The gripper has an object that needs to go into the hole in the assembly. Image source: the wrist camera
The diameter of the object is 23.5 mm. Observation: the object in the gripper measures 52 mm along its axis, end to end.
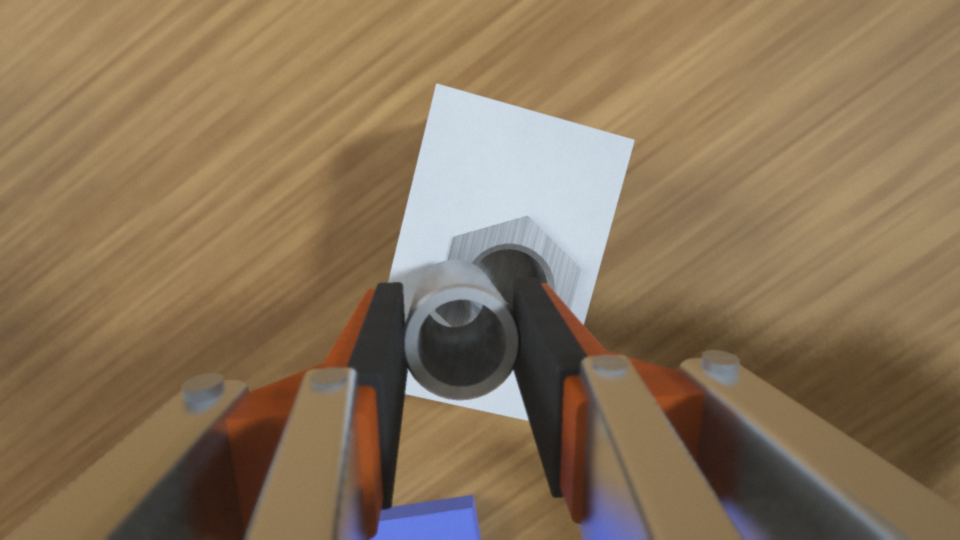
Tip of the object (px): [454, 298]
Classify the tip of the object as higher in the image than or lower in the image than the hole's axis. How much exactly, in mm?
Lower, 1.2 mm
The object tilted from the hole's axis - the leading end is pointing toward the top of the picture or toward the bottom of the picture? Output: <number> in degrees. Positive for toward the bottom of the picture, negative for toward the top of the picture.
0
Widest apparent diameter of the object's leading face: 79 px
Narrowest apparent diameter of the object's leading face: 77 px
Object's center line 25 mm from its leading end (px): [457, 315]
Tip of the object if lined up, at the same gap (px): [512, 293]
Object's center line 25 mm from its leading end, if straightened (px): [457, 315]
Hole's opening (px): [508, 290]
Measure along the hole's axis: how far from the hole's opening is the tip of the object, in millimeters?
Can't tell exactly from nearly end-on: about 3 to 20 mm. A side view would settle it.
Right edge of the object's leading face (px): [493, 297]
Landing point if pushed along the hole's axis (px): [453, 294]
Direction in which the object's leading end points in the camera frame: [-0.08, -0.10, 0.99]
